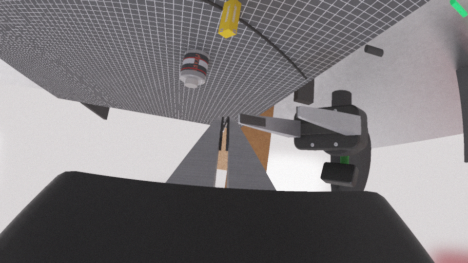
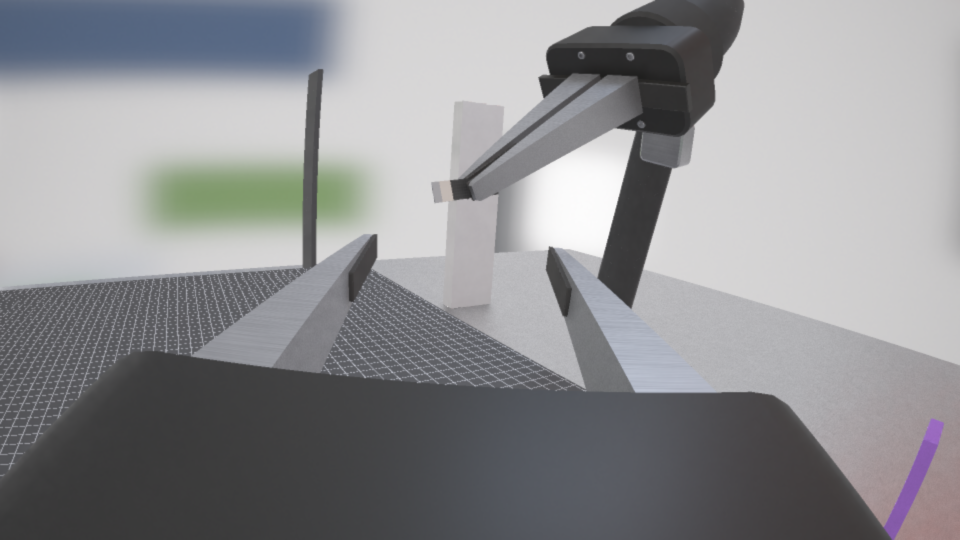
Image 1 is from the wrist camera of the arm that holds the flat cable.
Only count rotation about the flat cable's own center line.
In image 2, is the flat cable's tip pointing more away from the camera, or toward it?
toward
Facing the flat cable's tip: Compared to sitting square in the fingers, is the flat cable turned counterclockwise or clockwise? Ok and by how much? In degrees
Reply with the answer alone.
18.5 deg counterclockwise
